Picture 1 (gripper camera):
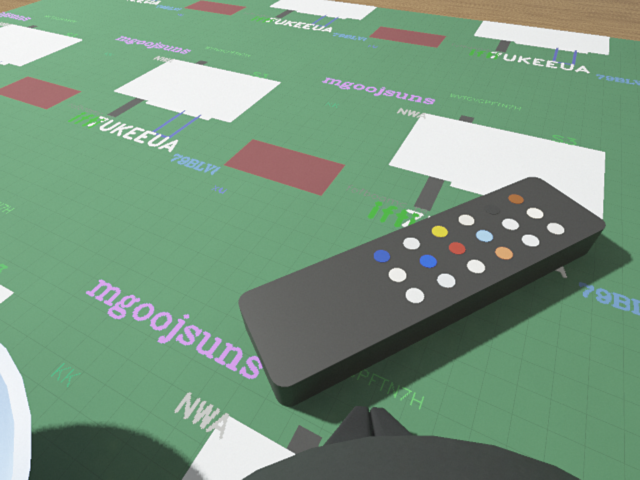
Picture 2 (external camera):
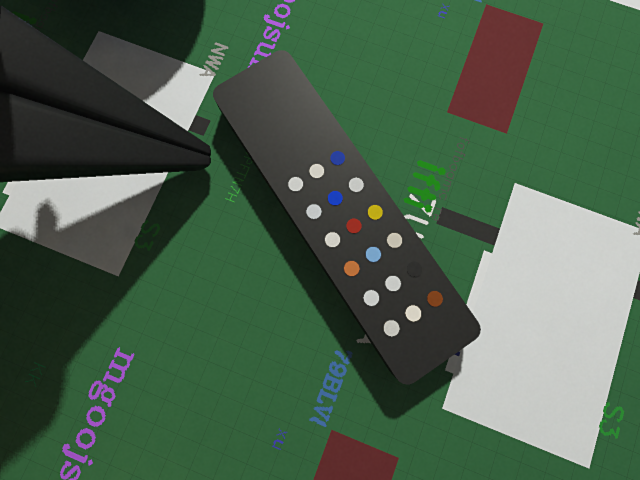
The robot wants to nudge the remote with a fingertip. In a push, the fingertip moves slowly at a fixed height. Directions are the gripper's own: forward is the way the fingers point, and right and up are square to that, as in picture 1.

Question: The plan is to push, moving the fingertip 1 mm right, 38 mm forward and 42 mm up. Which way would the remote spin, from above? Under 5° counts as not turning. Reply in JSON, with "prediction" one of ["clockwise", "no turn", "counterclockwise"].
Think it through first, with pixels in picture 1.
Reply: The push goes from [369, 420] to [369, 288].
In picture 1, it goes mostly up.
The center of mass is at [431, 271].
The push's line passes left of the center of mass.
Pushing up, left of the center of mass, turns it clockwise.
Answer: {"prediction": "clockwise"}
